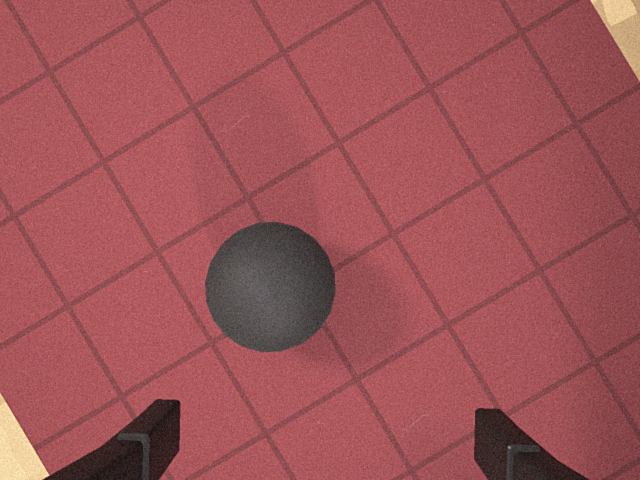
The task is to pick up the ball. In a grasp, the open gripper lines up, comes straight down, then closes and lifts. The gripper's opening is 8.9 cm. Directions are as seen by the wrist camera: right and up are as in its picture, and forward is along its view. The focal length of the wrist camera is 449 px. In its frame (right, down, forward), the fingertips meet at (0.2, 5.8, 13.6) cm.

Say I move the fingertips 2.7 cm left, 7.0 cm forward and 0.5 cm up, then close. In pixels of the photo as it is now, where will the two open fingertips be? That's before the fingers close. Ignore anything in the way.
(169, 351) and (363, 356)

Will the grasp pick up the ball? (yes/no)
no

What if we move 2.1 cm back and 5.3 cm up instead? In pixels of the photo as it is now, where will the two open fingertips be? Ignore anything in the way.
(155, 254) and (501, 262)

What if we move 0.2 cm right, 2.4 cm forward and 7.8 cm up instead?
(207, 181) and (457, 186)
